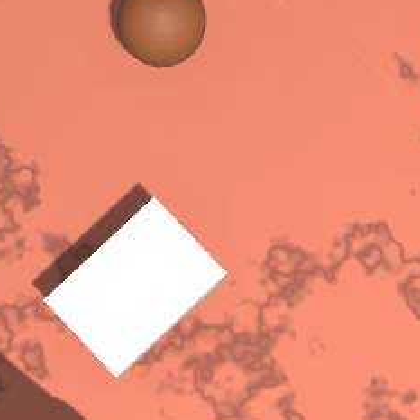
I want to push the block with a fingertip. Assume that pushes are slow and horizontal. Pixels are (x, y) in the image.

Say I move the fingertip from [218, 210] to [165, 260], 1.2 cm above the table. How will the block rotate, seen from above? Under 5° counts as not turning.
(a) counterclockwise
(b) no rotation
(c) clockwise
b
